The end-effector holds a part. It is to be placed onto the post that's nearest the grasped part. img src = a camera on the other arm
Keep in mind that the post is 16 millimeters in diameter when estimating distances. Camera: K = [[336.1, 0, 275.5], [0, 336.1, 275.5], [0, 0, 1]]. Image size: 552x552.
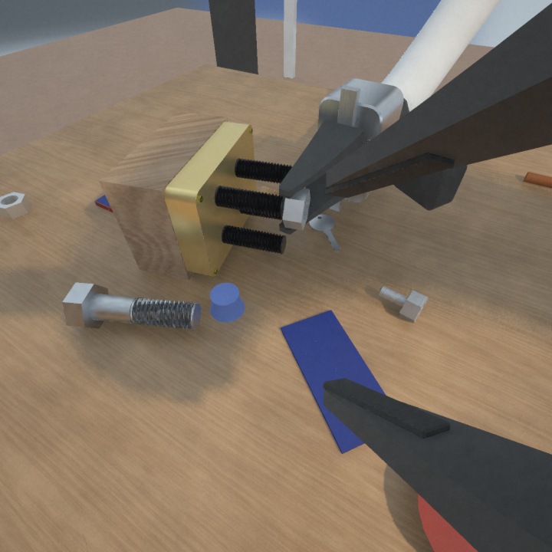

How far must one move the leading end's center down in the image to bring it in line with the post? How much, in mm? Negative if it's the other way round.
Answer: 0

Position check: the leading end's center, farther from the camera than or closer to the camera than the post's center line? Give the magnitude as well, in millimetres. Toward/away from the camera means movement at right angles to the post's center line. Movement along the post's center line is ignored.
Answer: Can't tell exactly from this view: probably between 5 mm closer and 9 mm farther. I'd look again from closer, or from another side.

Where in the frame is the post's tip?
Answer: (284, 206)

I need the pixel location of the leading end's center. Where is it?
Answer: (287, 207)

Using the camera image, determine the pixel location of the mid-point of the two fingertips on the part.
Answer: (283, 212)

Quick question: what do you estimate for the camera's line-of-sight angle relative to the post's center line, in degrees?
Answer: 78

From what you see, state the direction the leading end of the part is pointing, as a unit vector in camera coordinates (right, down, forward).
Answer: [-0.96, -0.20, 0.19]

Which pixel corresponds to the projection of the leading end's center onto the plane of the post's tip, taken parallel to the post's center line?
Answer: (284, 206)

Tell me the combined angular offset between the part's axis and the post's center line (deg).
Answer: 0
